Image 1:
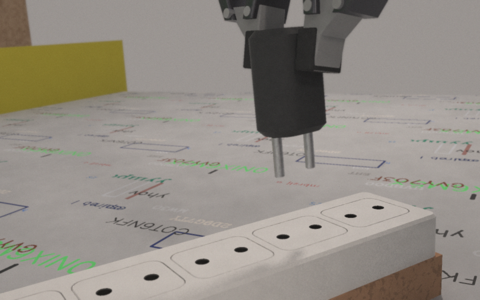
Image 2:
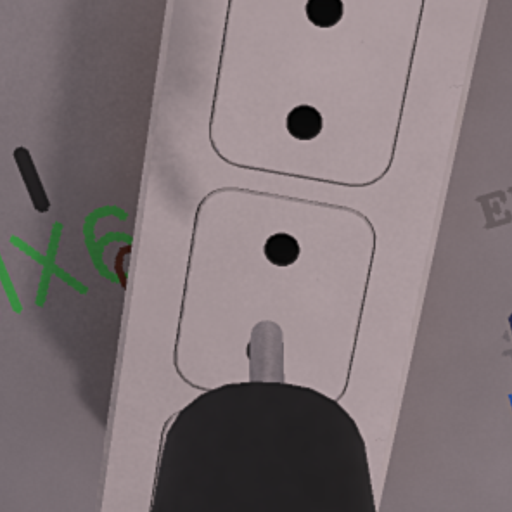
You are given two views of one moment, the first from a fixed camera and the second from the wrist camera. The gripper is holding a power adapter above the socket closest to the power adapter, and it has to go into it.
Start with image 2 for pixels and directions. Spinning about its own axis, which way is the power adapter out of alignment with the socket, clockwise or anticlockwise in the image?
It's out anticlockwise.

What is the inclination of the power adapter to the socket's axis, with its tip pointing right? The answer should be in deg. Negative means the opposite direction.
-3

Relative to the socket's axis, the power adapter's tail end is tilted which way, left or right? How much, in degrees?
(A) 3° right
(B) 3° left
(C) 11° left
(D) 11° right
A

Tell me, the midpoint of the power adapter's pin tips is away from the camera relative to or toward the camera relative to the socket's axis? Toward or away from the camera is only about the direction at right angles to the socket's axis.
toward

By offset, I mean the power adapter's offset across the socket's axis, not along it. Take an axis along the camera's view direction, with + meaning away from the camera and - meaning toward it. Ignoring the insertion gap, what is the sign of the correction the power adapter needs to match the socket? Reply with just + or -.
+

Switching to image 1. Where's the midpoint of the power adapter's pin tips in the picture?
(295, 172)

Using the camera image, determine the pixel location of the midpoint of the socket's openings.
(299, 231)

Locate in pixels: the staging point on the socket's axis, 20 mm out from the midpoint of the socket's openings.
(298, 190)

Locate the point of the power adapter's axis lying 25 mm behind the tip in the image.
(291, 117)

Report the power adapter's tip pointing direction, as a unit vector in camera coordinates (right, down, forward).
[0.10, 0.98, 0.18]

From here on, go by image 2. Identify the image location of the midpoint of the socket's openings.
(272, 301)

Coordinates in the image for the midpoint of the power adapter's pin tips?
(262, 396)

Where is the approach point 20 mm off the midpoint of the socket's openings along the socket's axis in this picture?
(265, 369)

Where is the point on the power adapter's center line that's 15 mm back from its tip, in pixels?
(261, 471)

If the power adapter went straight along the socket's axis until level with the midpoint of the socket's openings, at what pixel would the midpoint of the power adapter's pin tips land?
(273, 294)

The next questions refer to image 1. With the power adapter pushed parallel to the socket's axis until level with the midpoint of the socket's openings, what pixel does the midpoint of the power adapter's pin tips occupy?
(297, 232)

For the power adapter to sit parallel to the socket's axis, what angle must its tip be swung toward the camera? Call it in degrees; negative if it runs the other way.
-2

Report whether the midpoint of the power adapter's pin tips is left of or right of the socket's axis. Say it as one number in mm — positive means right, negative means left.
-0.9

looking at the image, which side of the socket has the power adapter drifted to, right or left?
left
